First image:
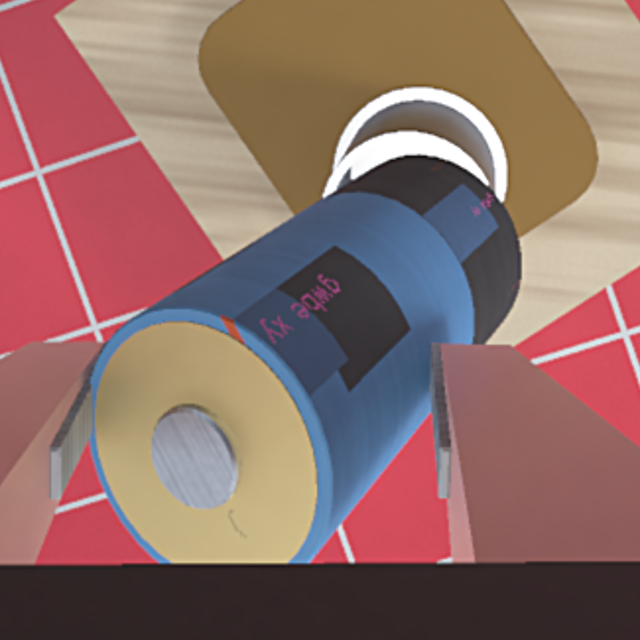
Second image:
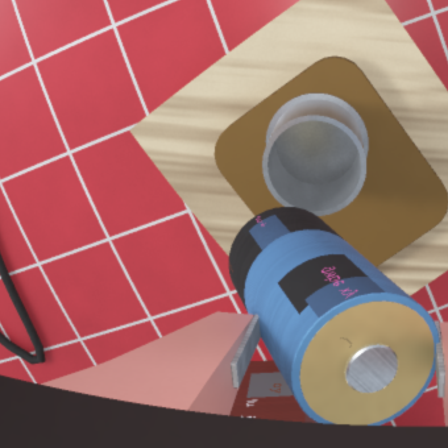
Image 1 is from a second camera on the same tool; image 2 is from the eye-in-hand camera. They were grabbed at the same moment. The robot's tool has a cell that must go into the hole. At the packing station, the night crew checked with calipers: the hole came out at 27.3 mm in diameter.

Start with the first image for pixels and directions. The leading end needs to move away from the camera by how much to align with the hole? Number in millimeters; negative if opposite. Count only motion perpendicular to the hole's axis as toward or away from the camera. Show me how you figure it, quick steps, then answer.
The first image: leading end at [429, 249], hole at [408, 219]
The second image: leading end at [283, 260], hole at [314, 166]
Let g be the gap along the axis, d the offset away from the first image's camera, and s the offset to the right in the first image
s ≈ 4.0 mm
In the first image it looks 3.0 mm out along the axis: 0.33 g + 0.95 d - 0.03 s = 3.0
In the second image it looks 22.2 mm out along the axis: 0.27 g - 0.96 d - 0.06 s = 22.2
Solving: g = 42.4 mm, d = -11.4 mm
Answer: 11.4

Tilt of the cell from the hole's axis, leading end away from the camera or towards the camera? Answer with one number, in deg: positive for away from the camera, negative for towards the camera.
-6
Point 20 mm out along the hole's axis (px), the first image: [397, 262]
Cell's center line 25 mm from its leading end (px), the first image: [337, 330]
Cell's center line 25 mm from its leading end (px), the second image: [318, 304]
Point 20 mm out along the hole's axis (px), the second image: [311, 187]
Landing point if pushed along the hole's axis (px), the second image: [294, 201]
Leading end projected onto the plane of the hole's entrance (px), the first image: [445, 161]

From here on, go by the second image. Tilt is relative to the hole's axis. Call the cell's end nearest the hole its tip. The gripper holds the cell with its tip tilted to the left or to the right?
The tip is tilted to the left.

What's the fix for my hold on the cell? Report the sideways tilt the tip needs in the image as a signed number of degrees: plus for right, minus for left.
19°
